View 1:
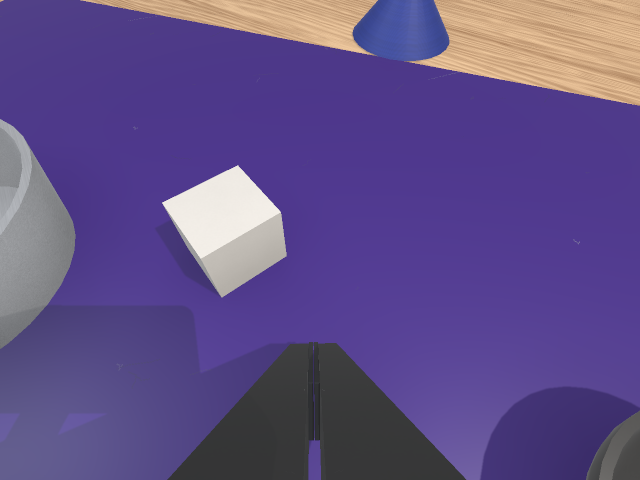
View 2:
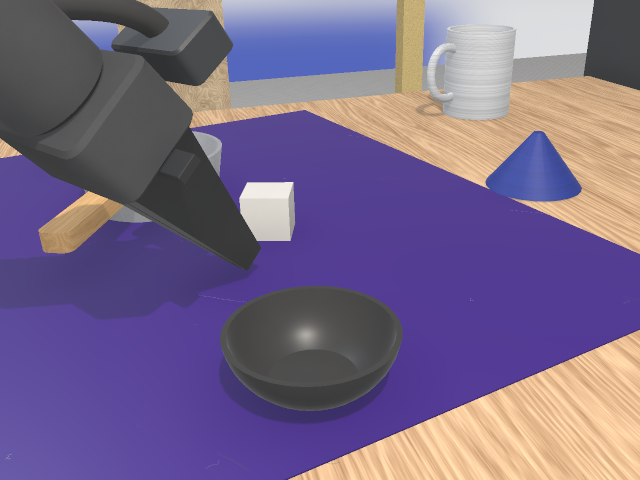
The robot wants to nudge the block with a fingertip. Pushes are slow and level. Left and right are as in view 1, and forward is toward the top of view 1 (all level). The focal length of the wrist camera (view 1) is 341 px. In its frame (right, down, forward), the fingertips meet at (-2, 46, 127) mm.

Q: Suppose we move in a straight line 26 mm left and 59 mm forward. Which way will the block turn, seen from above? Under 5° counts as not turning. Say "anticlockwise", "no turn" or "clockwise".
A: anticlockwise
